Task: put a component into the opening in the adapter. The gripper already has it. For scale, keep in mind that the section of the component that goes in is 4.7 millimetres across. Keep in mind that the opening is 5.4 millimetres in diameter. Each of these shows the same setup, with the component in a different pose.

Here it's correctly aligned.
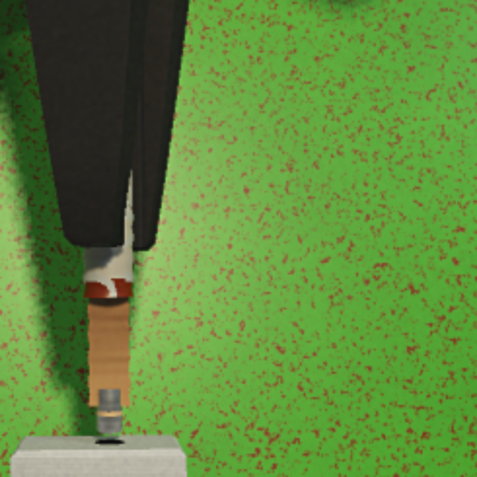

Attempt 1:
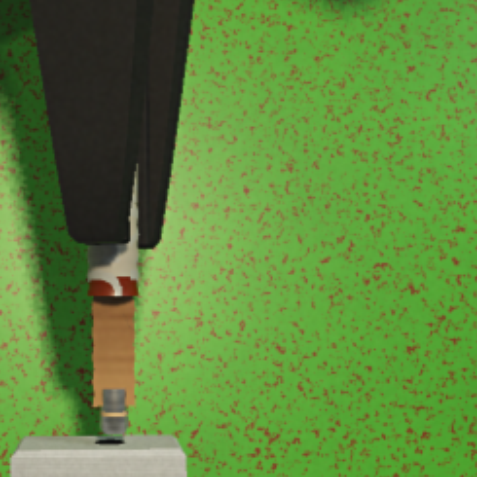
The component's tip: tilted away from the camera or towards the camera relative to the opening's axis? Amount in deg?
0°
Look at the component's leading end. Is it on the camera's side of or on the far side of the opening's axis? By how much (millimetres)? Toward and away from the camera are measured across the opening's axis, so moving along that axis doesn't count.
2 mm to the camera's side
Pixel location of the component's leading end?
(114, 432)
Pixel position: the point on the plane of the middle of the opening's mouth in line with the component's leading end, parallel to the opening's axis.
(114, 444)
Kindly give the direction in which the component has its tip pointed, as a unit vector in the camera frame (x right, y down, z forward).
[0.01, 1.00, 0.01]

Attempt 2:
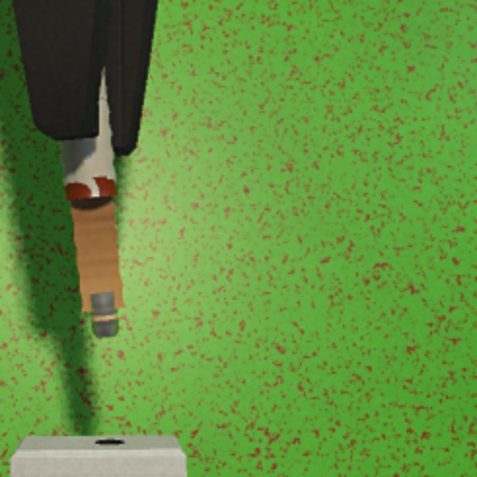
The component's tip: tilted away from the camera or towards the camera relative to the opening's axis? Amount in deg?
5° away
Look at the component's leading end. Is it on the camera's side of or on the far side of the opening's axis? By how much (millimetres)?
3 mm to the camera's side
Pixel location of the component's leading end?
(106, 336)
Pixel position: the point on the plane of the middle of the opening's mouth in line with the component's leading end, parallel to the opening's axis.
(107, 445)
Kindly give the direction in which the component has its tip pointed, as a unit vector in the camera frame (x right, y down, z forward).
[0.11, 0.99, 0.10]

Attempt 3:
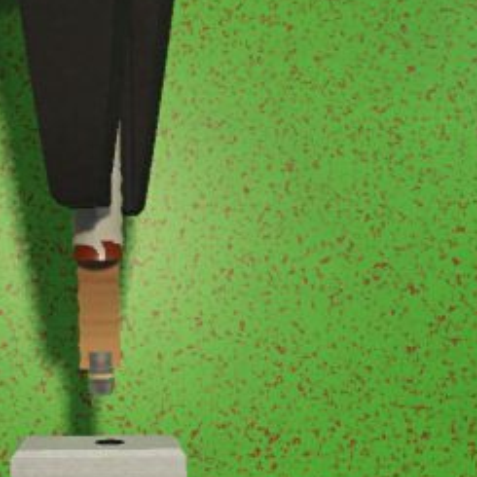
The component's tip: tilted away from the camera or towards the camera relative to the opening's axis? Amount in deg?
2° away
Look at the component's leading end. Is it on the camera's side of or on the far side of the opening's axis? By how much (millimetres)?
1 mm to the far side
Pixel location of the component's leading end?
(101, 394)
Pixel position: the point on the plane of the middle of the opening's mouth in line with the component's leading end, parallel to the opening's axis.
(101, 441)
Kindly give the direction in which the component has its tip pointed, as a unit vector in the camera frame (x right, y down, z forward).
[0.03, 1.00, 0.04]

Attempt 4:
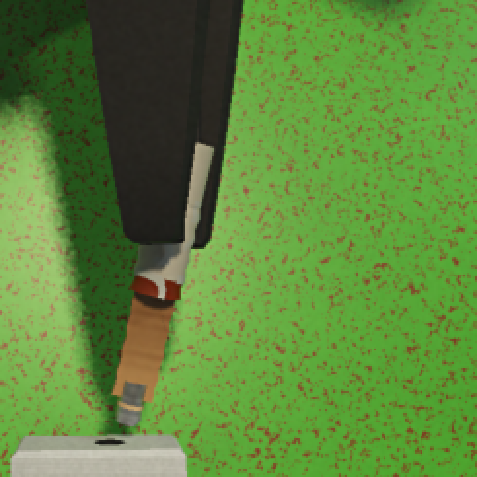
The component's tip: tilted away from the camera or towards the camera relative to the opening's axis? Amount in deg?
9° away
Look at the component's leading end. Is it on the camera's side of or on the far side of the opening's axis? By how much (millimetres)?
1 mm to the far side
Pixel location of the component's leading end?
(126, 422)
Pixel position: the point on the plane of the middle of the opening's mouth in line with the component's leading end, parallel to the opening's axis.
(126, 440)
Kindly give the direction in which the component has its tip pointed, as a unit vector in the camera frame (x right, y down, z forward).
[-0.20, 0.97, 0.16]
